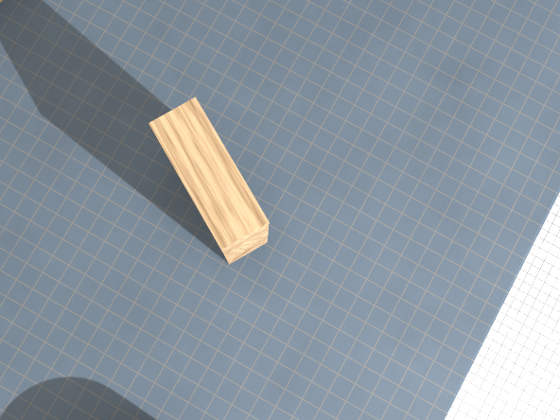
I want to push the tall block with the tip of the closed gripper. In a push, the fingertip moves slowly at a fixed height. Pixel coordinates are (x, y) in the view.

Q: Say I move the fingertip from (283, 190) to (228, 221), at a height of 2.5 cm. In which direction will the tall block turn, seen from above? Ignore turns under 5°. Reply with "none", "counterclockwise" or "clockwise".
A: clockwise

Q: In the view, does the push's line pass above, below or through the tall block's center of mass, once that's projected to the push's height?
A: Below it

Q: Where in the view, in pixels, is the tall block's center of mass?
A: (214, 188)
